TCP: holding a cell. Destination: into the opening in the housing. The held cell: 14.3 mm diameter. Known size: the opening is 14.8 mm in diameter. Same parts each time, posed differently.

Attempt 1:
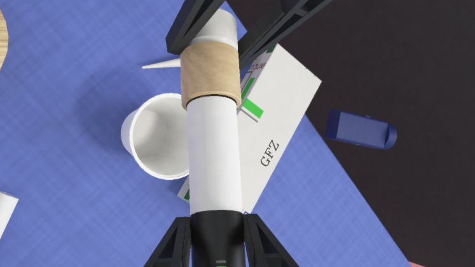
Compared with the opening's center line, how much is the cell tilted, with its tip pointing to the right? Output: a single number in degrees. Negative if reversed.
0
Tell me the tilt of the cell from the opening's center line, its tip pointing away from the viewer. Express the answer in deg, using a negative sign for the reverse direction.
0
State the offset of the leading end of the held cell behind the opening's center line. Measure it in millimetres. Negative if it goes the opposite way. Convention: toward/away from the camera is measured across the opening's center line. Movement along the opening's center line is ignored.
0.0
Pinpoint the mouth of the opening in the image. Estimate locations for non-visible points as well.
(211, 104)

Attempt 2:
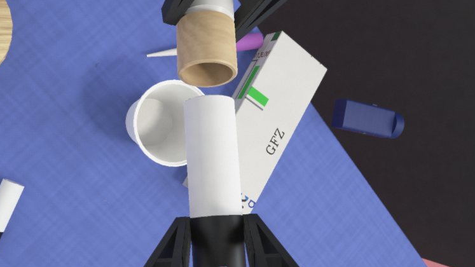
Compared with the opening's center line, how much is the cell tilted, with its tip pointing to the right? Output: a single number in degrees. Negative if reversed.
-1
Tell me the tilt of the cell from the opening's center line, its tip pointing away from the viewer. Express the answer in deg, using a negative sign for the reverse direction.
-8
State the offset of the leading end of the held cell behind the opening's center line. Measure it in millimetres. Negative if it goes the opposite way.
-1.6
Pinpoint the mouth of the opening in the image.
(207, 74)

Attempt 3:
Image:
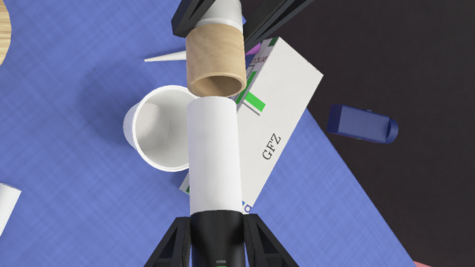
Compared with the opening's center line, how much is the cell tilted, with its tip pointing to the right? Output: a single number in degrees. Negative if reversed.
0
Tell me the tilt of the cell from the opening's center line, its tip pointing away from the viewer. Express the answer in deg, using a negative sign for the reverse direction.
0
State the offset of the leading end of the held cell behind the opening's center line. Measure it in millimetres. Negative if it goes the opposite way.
+0.8
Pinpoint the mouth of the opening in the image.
(216, 87)

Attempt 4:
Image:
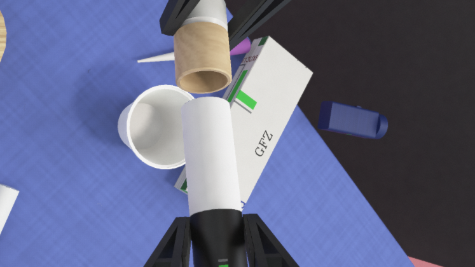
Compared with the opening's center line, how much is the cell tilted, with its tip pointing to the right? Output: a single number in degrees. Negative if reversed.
-2
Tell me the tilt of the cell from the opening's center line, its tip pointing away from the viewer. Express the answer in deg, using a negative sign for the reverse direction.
+1
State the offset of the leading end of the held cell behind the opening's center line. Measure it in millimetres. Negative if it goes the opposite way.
-5.6
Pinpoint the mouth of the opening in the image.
(203, 82)

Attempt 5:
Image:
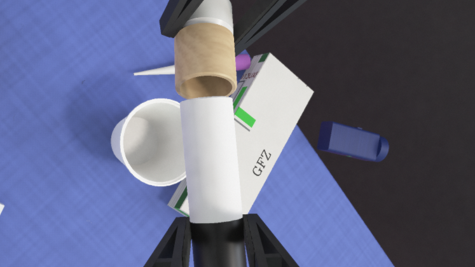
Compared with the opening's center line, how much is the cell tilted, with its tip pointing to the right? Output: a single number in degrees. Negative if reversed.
-3
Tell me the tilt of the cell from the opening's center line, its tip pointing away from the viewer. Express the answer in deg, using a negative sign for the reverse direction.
-20
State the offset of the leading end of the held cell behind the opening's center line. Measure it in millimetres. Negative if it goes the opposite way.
-4.3
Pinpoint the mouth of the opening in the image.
(206, 88)

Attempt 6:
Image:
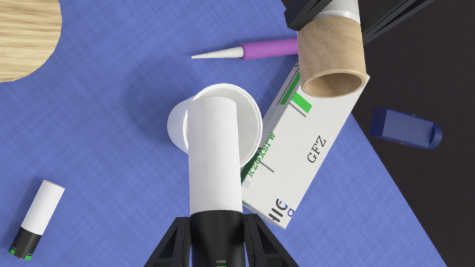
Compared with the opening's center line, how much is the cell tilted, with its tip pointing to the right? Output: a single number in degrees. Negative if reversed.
-2
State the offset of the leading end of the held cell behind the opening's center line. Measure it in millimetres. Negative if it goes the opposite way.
+7.1
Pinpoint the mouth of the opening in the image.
(333, 85)

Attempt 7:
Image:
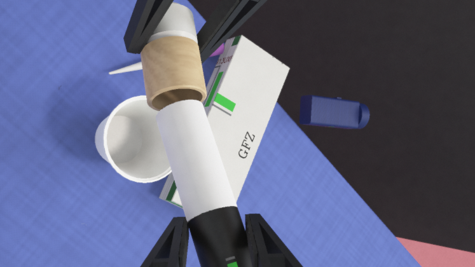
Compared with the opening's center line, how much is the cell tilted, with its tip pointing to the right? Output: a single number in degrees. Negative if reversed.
-8
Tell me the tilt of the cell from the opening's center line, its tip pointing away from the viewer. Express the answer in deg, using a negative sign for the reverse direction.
+1
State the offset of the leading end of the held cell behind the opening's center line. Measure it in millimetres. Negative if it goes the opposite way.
+2.1
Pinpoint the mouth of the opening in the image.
(177, 100)
